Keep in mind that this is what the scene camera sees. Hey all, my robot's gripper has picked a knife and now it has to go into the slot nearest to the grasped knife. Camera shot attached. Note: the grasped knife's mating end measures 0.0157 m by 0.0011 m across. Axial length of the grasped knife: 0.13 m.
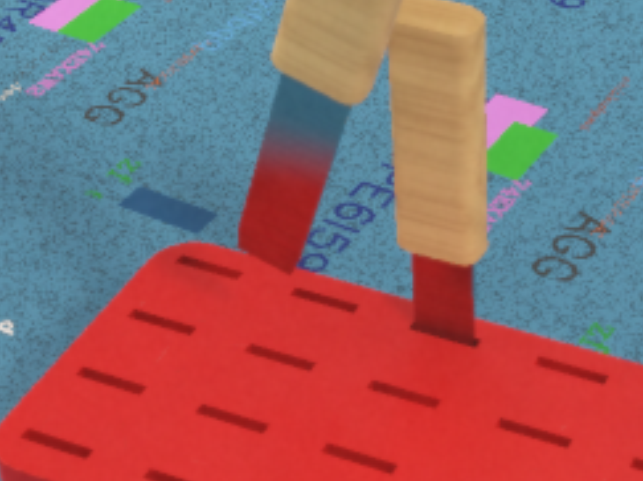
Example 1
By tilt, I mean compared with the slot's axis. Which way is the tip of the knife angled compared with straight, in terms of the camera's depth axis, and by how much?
Away from the camera, 17°
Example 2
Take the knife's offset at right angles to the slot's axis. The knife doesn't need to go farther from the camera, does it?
Yes, it does.
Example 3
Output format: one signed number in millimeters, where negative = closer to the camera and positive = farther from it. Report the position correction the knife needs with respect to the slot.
2.3
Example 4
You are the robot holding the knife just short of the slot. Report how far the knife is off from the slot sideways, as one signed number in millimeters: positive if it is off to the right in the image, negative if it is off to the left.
-1.3 mm
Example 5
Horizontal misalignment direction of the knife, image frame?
left
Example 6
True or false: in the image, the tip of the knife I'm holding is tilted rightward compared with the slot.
False
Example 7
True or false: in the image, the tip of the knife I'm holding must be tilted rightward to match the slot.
True
